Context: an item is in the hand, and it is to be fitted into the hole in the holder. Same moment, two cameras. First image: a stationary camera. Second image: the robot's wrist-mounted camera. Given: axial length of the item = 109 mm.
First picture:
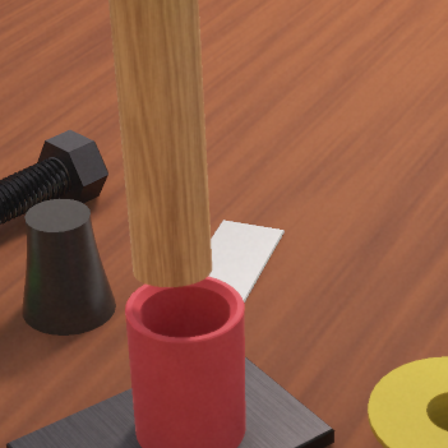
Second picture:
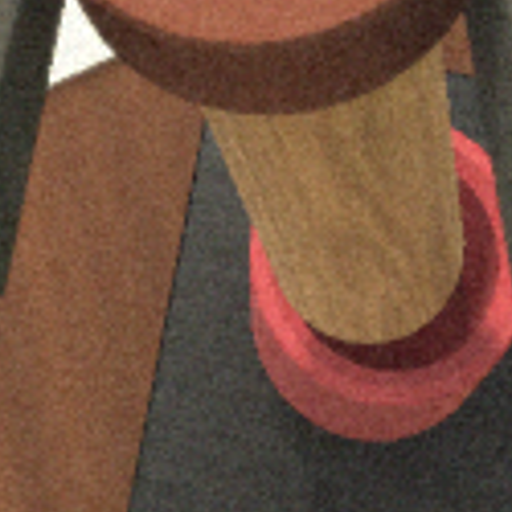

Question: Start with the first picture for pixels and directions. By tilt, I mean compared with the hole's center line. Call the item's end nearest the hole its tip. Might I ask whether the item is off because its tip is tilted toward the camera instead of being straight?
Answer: Yes

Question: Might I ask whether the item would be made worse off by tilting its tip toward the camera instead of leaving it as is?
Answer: Yes

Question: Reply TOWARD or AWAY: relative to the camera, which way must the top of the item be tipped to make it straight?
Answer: TOWARD

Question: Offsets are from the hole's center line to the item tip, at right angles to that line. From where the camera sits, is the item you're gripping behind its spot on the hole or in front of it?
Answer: Behind

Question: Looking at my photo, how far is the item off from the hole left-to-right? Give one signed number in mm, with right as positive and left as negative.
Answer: -3 mm
